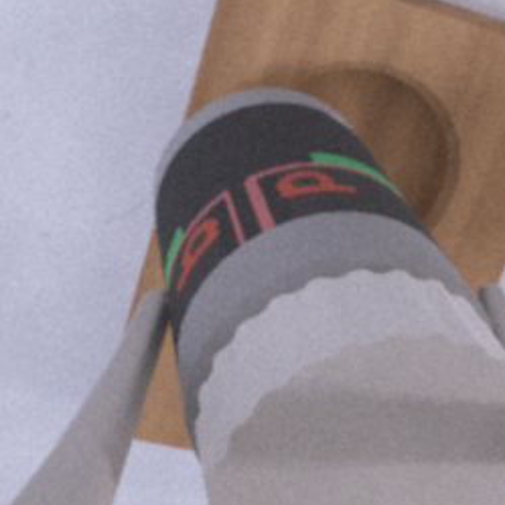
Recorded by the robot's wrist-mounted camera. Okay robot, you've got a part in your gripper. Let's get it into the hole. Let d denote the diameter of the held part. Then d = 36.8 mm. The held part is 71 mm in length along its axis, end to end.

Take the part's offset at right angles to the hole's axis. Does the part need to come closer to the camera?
No.

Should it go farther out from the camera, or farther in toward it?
Farther out from the camera, 5.6 mm.

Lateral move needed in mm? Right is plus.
16.3 mm

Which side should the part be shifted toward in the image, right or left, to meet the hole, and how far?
Right, 16.3 mm

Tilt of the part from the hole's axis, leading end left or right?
left

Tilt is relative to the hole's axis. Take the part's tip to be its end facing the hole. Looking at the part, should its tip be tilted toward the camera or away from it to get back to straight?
away

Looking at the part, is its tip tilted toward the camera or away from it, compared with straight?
toward

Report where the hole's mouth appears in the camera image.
(351, 169)

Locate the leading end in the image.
(261, 187)

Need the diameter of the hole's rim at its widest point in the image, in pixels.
202

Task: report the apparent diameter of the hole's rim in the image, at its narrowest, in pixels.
185

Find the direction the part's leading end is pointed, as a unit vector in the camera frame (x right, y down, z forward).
[-0.25, -0.43, 0.87]

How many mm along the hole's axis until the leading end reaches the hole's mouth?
12.9 mm

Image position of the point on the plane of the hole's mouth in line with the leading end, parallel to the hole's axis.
(259, 160)
